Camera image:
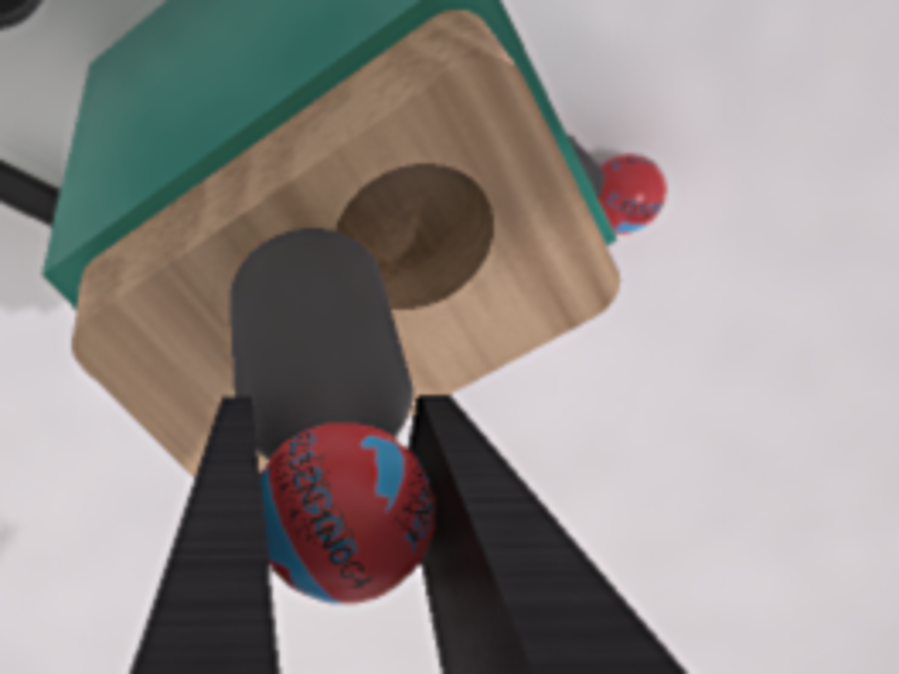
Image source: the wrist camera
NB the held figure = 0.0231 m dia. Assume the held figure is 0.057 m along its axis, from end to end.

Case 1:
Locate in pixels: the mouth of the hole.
(412, 241)

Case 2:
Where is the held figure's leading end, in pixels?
(305, 297)

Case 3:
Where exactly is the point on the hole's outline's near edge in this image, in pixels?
(397, 167)

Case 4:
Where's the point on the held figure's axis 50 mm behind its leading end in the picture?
(345, 532)

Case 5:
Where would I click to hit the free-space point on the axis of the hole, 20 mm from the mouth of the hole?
(438, 315)

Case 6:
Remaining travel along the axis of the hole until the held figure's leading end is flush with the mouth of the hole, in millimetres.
2 mm

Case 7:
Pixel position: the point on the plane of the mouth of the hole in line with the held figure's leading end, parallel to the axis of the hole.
(304, 290)

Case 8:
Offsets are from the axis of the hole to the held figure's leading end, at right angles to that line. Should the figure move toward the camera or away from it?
toward

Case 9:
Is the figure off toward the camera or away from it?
away
